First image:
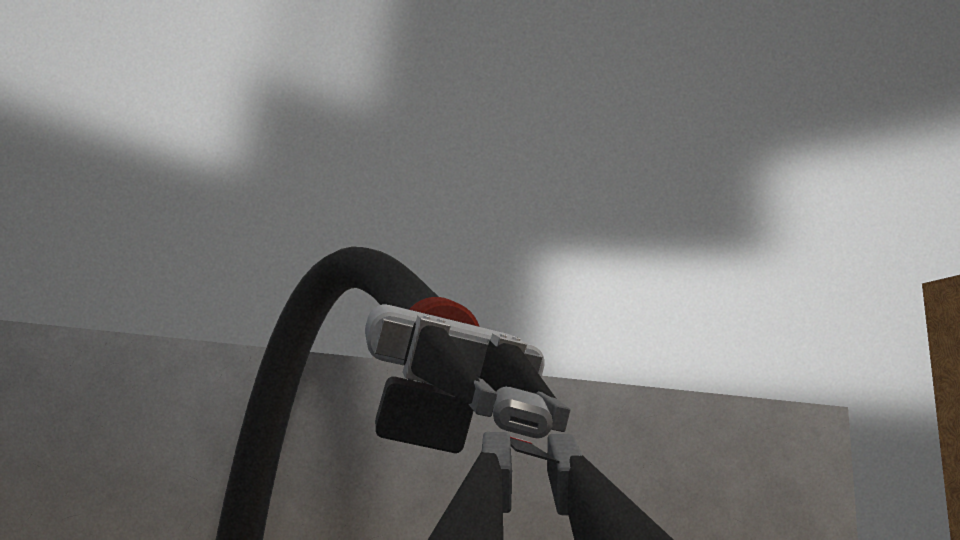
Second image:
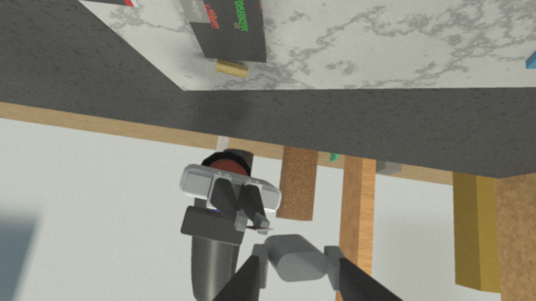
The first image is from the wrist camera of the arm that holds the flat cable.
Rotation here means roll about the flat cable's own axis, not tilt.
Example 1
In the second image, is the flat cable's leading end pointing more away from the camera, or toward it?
toward
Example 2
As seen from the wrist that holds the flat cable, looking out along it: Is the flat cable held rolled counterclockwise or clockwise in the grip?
clockwise
